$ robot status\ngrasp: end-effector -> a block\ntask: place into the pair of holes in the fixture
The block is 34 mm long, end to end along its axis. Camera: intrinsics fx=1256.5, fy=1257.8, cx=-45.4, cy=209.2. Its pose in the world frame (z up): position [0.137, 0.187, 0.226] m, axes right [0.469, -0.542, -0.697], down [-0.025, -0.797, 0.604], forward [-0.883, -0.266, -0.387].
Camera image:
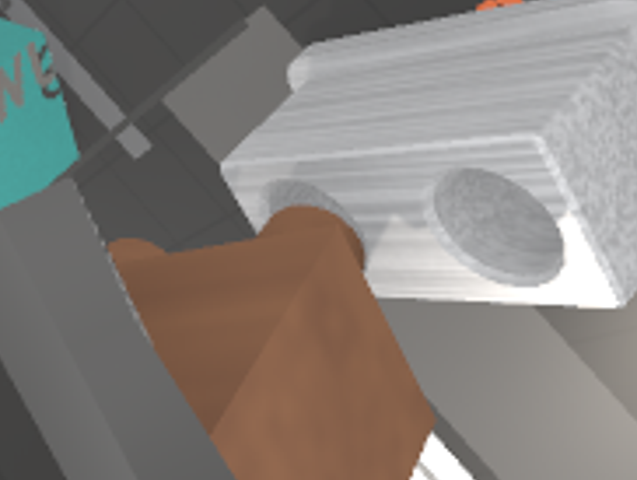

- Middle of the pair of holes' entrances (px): [394, 229]
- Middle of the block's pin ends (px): [226, 259]
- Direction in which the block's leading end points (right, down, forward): [0.53, -0.55, 0.65]
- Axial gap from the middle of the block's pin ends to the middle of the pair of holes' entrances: 4 mm
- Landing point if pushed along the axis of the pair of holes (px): [253, 231]
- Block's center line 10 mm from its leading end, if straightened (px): [149, 336]

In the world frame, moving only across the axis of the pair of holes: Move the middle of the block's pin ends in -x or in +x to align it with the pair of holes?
+x

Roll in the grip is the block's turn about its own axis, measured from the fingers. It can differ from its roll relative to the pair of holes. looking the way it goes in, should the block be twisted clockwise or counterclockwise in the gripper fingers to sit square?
clockwise

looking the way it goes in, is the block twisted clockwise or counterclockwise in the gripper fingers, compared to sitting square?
counterclockwise

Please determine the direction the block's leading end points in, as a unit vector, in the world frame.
[-0.31, -0.03, -0.95]

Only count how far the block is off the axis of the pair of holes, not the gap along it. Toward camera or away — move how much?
13 mm toward the camera.

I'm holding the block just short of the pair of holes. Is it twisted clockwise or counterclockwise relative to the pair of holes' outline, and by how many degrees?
Clockwise, 3 degrees.

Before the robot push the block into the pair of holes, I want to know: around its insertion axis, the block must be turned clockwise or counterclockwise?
Counterclockwise

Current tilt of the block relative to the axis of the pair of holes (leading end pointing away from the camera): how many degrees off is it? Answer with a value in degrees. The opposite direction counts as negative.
16

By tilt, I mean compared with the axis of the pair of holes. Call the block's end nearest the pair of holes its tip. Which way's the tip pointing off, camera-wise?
Away from the camera.

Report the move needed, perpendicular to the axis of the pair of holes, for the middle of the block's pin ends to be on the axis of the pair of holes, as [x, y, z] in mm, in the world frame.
[15.2, 0.0, 0.0]

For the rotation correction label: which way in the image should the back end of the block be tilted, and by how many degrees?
Left, 8°

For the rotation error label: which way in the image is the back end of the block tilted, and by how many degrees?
Right, 8°

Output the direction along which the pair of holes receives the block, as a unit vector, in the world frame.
[0.00, 0.00, -1.00]
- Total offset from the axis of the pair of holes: 15 mm
